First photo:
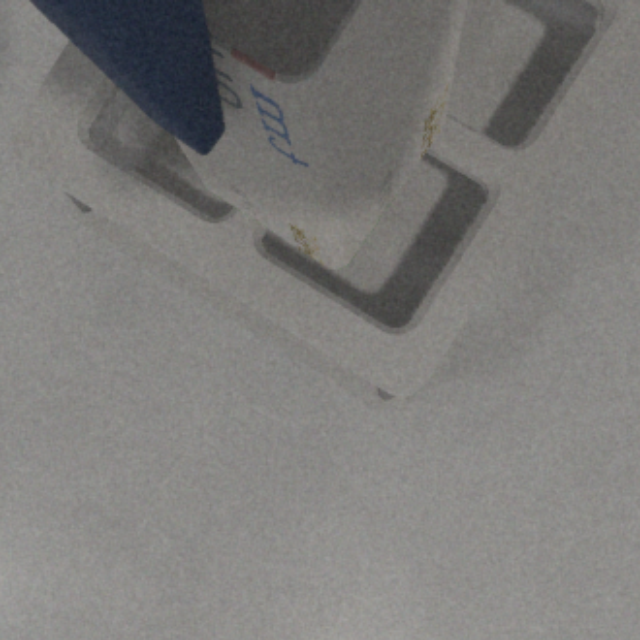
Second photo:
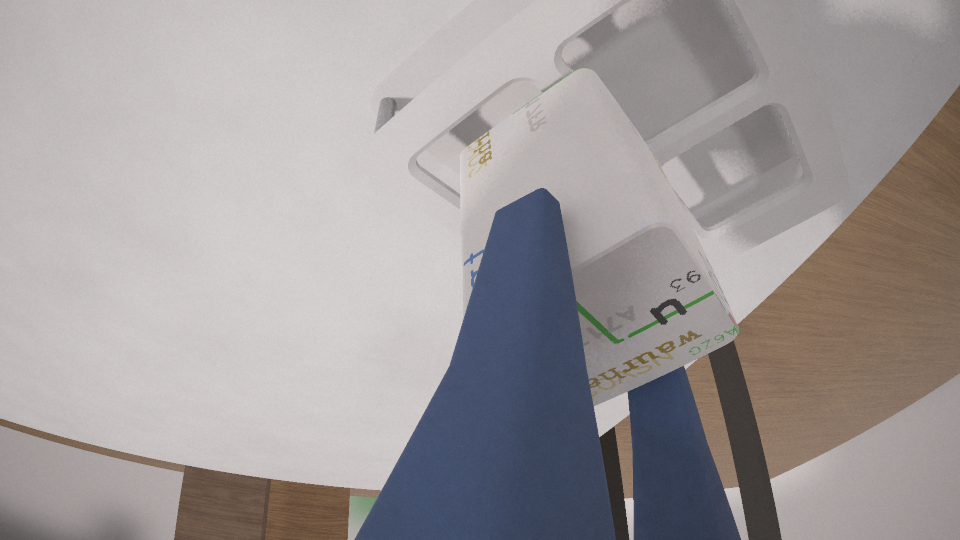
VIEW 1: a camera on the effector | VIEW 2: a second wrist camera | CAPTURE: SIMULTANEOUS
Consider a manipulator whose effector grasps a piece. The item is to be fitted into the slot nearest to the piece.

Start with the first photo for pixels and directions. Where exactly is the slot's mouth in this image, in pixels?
(375, 212)

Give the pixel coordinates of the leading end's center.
(319, 151)

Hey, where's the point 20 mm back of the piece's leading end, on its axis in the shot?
(305, 77)

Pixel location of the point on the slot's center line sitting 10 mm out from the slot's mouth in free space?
(381, 186)

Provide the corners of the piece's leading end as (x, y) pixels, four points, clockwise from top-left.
(299, 29), (449, 115), (340, 274), (201, 183)

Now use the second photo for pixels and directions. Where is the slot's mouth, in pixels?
(514, 167)

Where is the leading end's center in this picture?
(564, 162)

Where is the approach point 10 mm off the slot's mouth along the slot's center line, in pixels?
(517, 193)

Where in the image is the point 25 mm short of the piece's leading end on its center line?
(585, 231)

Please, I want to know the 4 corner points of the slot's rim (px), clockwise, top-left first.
(408, 166), (524, 78), (614, 170), (506, 235)

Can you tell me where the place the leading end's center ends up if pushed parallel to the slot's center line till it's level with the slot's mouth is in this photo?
(559, 138)

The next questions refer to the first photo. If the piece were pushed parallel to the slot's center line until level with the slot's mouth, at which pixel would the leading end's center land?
(319, 178)

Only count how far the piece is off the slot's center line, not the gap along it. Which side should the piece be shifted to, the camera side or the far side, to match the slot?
The camera side, 6.6 mm.

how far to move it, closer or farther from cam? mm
closer, 6.6 mm

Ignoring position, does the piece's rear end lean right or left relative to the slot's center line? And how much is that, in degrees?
7 degrees left

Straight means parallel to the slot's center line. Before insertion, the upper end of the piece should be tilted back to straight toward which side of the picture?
Right

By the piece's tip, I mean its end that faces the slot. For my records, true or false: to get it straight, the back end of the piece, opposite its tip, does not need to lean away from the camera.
False

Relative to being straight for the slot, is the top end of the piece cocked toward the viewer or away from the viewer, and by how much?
Toward the viewer, 2°

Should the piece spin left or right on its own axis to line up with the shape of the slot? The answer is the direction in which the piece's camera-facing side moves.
right
